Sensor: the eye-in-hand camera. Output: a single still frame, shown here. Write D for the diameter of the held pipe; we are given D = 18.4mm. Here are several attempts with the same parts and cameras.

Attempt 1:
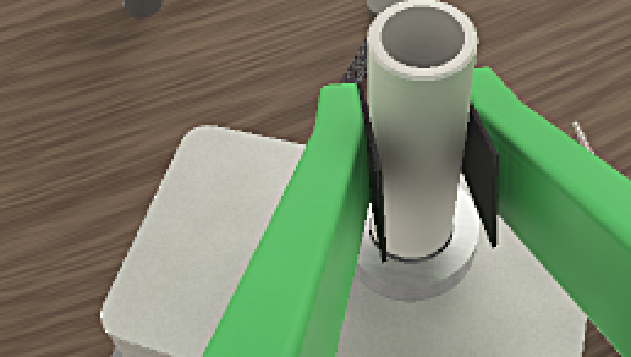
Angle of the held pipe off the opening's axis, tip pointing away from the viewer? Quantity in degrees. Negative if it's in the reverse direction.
0

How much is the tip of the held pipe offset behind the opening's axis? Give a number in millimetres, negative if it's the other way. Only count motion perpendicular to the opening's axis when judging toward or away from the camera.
0.0

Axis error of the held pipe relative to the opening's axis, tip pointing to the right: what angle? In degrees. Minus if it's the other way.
0
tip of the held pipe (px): (411, 222)
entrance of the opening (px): (411, 225)

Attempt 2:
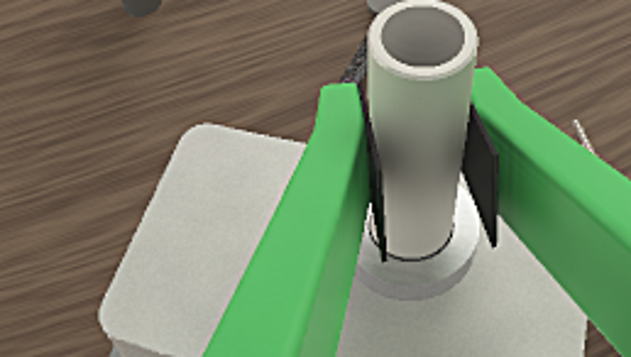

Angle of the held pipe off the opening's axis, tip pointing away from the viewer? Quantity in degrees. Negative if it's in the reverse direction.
0

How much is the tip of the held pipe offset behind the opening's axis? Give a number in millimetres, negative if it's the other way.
0.3

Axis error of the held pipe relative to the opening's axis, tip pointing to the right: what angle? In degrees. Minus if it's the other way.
0
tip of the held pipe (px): (411, 222)
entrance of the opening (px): (411, 224)

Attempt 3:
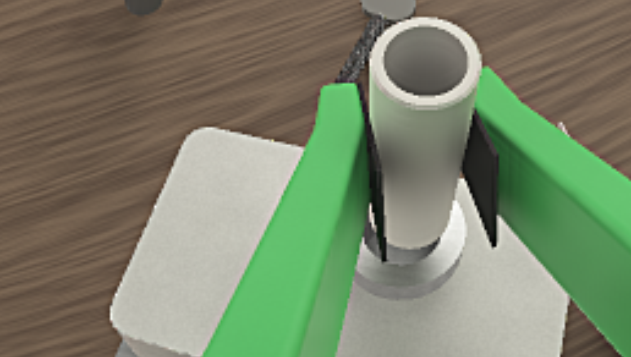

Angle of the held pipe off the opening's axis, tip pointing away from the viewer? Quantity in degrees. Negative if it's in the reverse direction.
4

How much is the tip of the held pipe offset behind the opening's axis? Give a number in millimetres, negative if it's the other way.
-0.9

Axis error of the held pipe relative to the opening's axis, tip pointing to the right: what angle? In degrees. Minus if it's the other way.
-1
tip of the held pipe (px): (410, 211)
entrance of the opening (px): (401, 228)

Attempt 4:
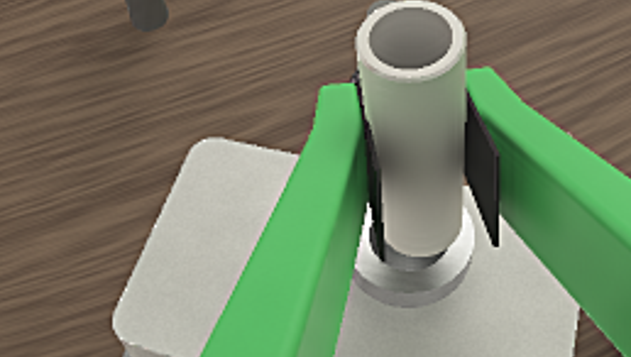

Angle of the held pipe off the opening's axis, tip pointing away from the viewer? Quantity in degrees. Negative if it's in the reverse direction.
1

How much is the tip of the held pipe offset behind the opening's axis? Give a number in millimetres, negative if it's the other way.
-2.0

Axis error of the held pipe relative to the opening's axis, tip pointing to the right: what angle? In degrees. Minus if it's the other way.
4
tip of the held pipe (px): (421, 220)
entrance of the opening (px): (409, 235)

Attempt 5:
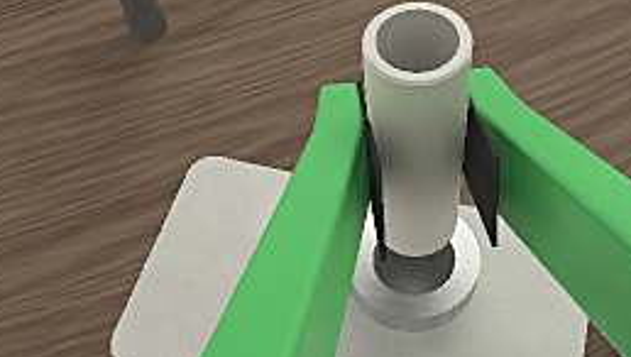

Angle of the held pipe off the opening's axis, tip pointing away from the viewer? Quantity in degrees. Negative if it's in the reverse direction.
1

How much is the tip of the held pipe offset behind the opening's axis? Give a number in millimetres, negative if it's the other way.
4.7

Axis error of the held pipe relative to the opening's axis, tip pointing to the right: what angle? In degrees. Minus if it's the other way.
2
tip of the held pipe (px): (415, 220)
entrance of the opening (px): (414, 258)

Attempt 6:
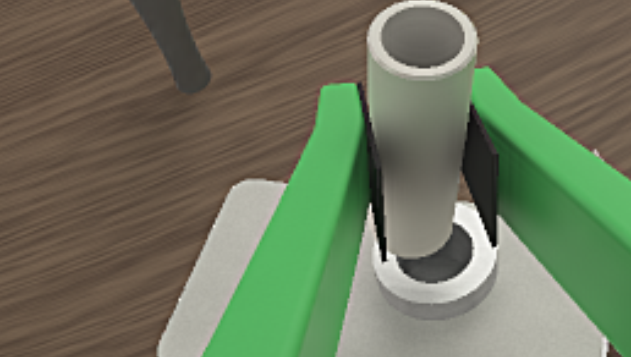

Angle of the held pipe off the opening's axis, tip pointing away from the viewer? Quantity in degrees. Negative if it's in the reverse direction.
7

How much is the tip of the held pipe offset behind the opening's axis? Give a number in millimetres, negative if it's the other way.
-4.3

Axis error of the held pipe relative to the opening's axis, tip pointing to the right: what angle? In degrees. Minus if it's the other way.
-7
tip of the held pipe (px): (411, 222)
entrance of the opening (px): (434, 250)

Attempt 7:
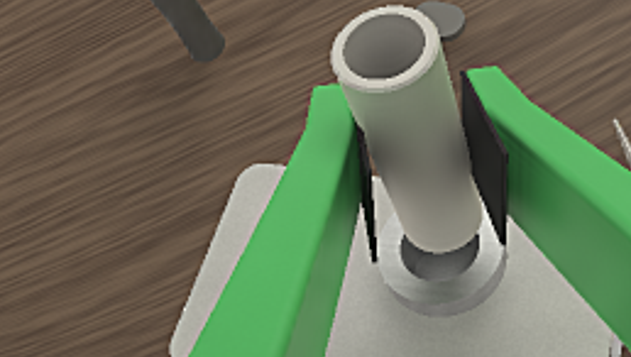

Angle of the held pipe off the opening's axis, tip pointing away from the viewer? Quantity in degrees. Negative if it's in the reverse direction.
1
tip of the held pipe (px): (442, 215)
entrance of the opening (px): (439, 245)

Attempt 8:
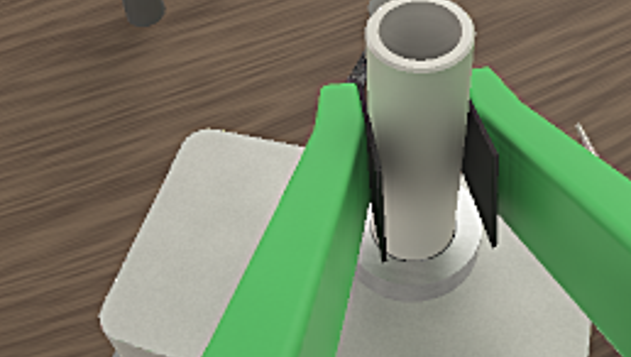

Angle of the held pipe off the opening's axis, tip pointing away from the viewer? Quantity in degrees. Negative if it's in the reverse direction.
0

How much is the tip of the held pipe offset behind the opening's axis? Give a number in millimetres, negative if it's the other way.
0.0

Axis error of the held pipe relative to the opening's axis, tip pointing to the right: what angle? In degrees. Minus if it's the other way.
0
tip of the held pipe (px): (413, 224)
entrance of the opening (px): (413, 225)
